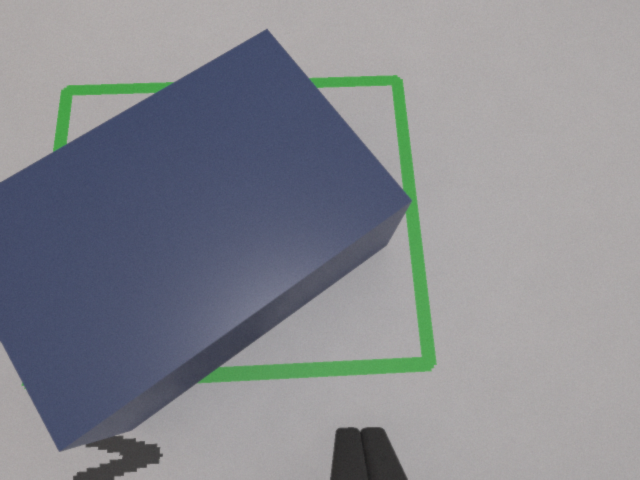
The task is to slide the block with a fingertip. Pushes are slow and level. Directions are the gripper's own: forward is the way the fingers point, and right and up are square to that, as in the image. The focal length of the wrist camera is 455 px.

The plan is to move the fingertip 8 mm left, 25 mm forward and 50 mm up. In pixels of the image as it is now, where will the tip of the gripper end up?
(322, 217)

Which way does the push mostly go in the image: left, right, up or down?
up

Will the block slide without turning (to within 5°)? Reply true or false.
false

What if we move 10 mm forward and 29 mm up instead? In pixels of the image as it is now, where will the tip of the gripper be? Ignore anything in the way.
(357, 310)
